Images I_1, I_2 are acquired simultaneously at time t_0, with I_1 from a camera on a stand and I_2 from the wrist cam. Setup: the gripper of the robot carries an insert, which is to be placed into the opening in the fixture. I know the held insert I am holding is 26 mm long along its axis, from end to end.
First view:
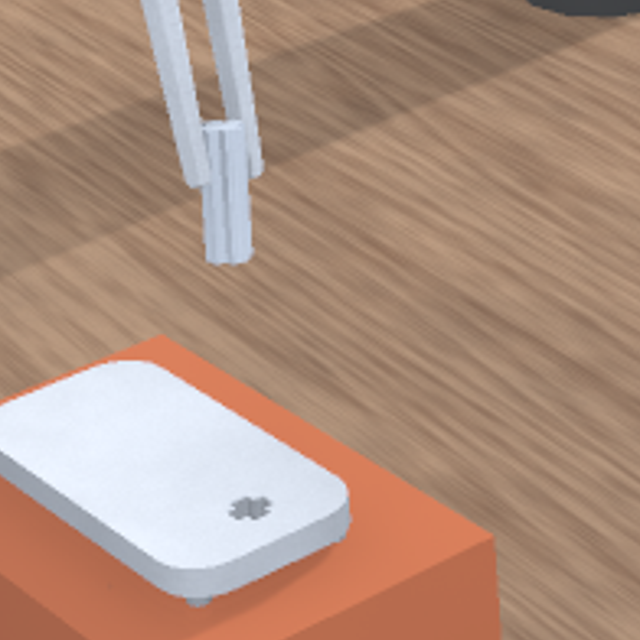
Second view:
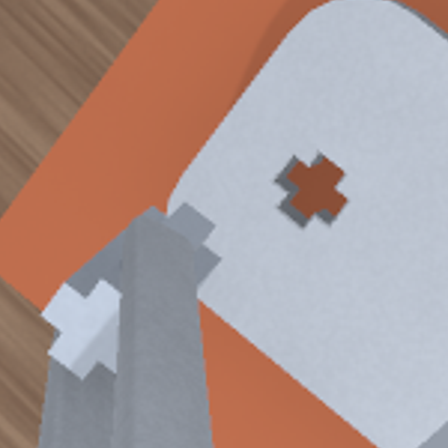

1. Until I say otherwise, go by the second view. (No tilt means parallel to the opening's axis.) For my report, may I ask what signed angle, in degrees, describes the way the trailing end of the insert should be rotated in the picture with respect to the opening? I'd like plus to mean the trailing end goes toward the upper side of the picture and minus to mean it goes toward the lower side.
+9°
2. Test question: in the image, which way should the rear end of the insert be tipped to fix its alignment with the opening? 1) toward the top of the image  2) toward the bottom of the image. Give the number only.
1
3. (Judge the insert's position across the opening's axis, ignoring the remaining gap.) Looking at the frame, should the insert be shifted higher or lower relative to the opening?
Higher
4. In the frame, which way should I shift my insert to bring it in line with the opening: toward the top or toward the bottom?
top
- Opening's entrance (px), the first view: [250, 507]
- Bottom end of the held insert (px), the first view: [229, 257]
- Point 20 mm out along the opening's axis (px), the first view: [240, 418]
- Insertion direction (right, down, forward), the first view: [0.04, 0.92, 0.38]
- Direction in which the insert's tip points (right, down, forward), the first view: [0.02, 0.97, 0.24]
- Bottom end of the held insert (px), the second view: [176, 246]
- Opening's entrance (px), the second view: [310, 190]
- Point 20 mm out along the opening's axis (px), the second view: [271, 205]
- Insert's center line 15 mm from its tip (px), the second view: [130, 291]
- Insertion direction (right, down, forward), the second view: [0.26, -0.14, 0.95]
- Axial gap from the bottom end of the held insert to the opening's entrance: 54.6 mm
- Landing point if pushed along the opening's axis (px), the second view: [304, 197]
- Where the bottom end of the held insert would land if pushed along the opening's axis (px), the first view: [255, 505]
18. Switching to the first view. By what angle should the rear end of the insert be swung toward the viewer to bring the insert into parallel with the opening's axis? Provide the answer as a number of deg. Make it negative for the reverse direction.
8
